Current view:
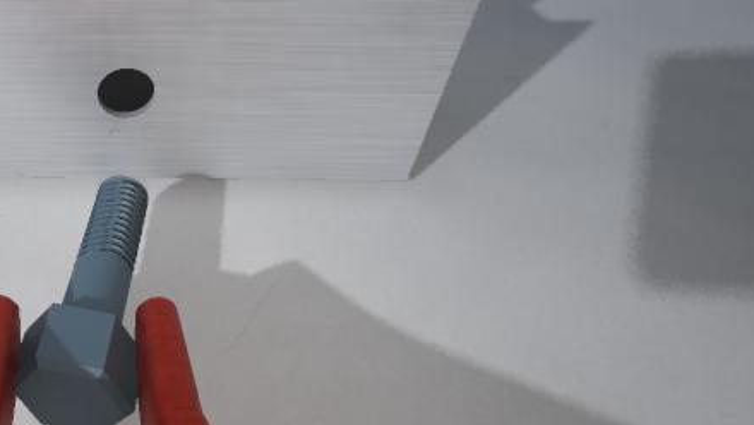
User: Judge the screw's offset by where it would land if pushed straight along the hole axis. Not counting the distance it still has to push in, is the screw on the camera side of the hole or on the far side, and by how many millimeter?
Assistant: On the far side, 10 mm.
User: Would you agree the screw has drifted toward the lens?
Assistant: No
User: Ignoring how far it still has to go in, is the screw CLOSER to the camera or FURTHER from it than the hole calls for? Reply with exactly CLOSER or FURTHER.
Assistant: FURTHER
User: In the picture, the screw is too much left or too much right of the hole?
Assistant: Too much left
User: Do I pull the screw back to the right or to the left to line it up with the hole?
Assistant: right
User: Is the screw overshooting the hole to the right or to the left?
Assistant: left
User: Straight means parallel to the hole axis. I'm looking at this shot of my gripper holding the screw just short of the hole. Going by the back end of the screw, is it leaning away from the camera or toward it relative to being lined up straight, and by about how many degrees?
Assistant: Toward the camera, 2°
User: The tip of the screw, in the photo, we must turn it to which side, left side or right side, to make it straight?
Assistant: left
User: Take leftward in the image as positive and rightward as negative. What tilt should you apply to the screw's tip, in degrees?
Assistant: 13°
